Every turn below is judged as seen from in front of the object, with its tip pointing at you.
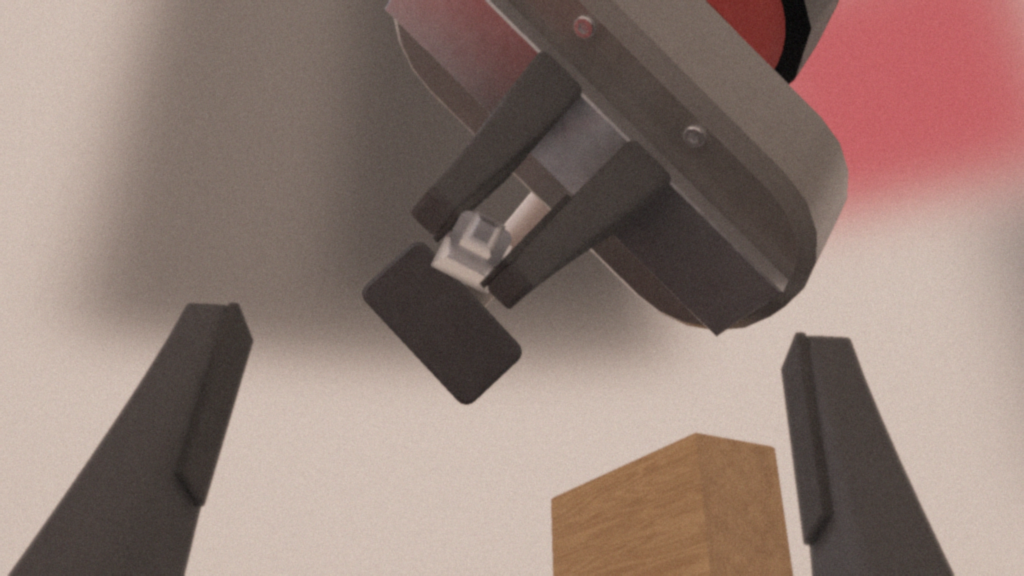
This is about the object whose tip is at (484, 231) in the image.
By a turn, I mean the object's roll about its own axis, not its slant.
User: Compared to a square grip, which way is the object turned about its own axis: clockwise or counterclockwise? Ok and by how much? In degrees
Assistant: 17 degrees counterclockwise
